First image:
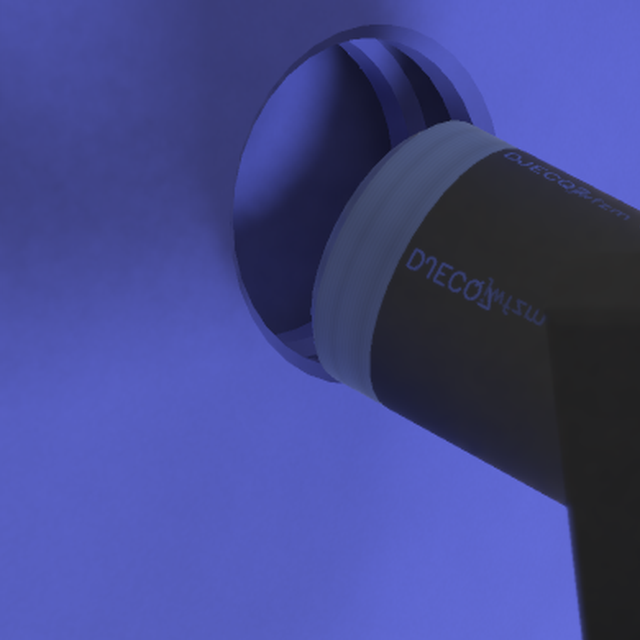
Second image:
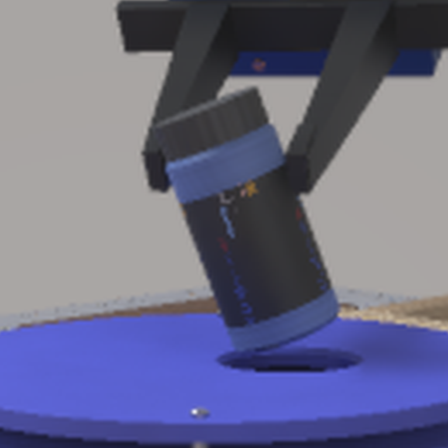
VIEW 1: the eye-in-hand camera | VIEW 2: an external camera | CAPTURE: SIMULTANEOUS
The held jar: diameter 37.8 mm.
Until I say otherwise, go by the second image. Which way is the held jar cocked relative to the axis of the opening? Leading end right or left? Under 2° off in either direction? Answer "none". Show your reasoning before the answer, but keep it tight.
Leading end at [289, 333]
50 mm back along its center line: [236, 192]
If it were straight, that would be at [290, 181]
The difference has a component of 53.5 px left
At about 3.06 px/mm, that's 53.5 / 3.06 = 17.5 mm
Its back end leans asin(17.5 / 50) = 20° that way, so its leading end points right
Answer: Right
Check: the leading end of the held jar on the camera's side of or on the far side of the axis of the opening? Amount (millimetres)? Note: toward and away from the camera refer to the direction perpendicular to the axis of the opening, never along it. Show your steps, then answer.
The second image: leading end at [289, 333], opening at [289, 359]
The first image: leading end at [396, 247], opening at [381, 210]
Let g be the gap along the axis, d the offset away from the second image's camera, and s the offset to the right in the second image
s ≈ -0.1 mm
In the second image it looks 8.5 mm out along the axis: 0.98 g + 0.18 d = 8.5
In the first image it looks 4.2 mm across the axis (down is positive): 0.73 d - 0.69 s = 4.2
Solving: g = 7.6 mm, d = 5.7 mm
Answer: 5.7 mm to the far side
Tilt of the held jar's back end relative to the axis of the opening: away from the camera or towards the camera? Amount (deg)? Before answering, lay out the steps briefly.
If it were straight, the held jar would be seen about 81° from end-on
It's seen about 79° from end-on
Its back end leans 81 - 79 = 2° towards the camera, so its leading end points away from the camera
Answer: 2° towards
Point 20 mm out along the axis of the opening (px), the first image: [494, 240]
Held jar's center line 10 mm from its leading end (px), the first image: [461, 282]
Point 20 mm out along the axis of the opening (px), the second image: [289, 299]
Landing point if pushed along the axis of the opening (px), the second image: [288, 356]
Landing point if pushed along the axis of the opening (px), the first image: [354, 236]
